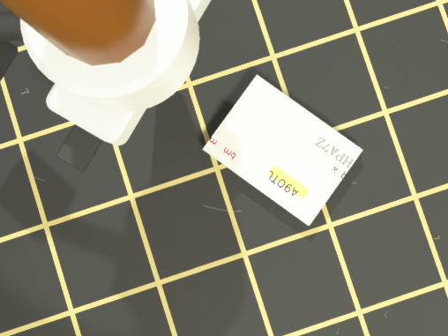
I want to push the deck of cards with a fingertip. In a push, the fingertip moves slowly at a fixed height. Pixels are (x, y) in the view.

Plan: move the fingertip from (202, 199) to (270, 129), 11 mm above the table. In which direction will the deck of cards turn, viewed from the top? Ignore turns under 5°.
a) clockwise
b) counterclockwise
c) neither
a
